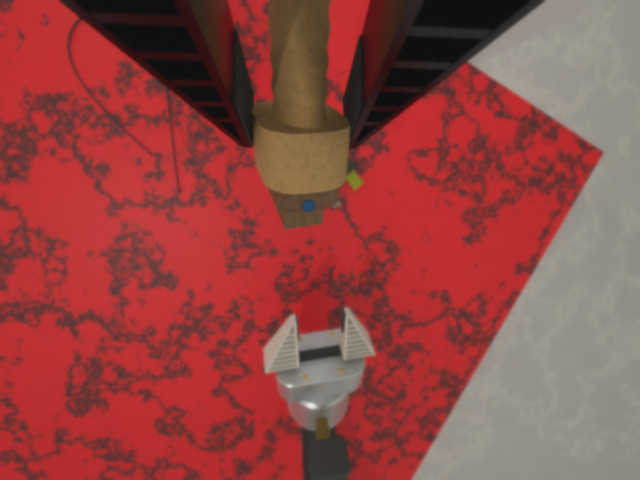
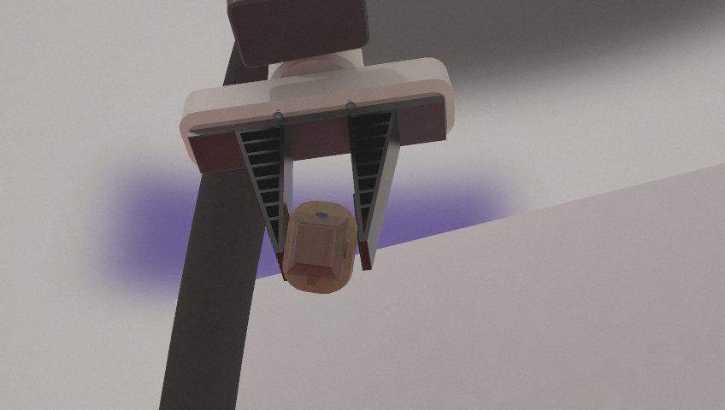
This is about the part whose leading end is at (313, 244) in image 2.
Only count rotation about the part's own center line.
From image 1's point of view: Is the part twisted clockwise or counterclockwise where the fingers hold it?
counterclockwise
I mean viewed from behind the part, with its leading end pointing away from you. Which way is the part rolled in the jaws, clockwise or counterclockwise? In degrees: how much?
counterclockwise, 15°
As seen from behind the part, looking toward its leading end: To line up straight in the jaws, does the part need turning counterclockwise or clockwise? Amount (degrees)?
clockwise, 15°
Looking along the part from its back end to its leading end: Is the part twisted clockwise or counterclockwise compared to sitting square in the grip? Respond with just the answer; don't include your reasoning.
counterclockwise
